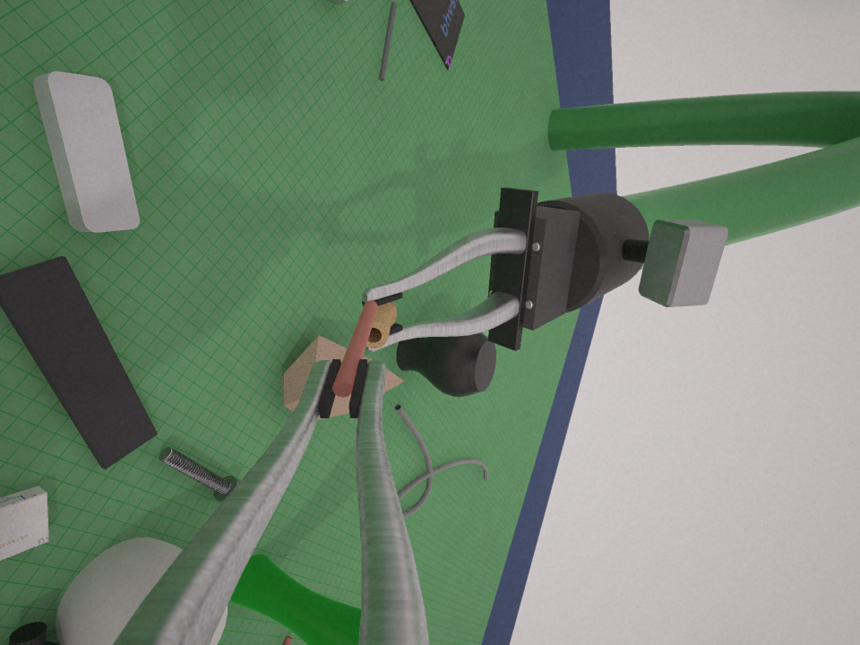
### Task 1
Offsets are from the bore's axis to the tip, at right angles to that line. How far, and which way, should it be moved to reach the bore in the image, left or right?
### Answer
4.1 mm right
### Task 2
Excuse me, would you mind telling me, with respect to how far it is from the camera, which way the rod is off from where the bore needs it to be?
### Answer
Too near the camera
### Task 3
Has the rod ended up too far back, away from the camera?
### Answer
No
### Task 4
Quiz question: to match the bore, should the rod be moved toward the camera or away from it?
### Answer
Away from it
